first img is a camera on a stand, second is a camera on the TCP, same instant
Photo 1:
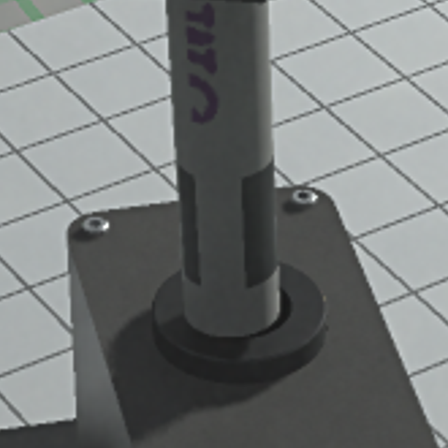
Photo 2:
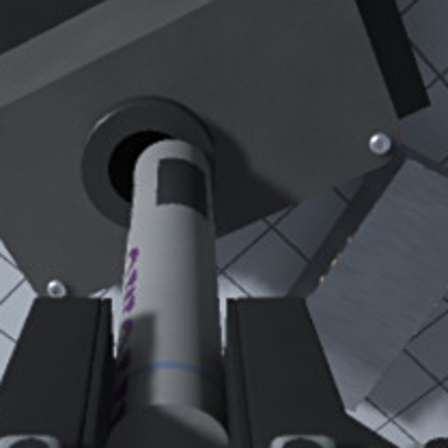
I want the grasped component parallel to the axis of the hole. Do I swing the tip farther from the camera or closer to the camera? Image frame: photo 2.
farther

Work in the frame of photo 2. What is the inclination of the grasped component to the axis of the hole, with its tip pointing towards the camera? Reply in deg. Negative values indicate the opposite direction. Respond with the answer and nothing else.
2

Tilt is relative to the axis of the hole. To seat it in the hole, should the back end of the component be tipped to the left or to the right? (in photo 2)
right

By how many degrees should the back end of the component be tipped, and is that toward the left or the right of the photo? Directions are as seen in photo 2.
2°, toward the right.
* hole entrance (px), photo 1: (239, 306)
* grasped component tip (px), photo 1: (232, 309)
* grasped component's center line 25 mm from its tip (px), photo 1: (226, 184)
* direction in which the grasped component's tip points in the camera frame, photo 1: [0.02, 0.75, 0.67]
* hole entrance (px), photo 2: (149, 170)
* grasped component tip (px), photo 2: (172, 175)
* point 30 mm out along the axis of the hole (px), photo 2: (150, 227)
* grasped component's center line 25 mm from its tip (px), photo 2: (171, 228)
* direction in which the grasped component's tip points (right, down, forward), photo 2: [0.00, -0.54, 0.84]
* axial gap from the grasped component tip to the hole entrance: 3.0 mm
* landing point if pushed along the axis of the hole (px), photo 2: (172, 170)
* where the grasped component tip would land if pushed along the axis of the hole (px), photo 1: (232, 323)

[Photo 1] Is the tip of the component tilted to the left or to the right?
The tip is tilted to the right.

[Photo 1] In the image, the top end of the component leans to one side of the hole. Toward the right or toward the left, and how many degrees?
Toward the left, 2°
